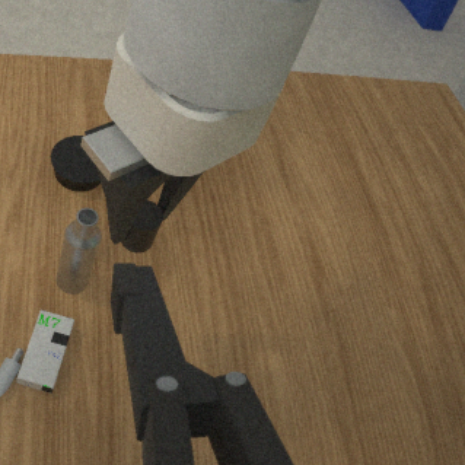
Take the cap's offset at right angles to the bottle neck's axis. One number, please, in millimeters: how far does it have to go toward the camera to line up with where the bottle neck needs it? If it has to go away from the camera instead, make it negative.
-14.9 mm
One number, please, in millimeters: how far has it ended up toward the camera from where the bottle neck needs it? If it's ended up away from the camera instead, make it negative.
+14.9 mm
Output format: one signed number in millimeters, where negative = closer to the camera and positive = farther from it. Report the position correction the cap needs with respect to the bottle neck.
14.9
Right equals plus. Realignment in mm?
-30.7 mm
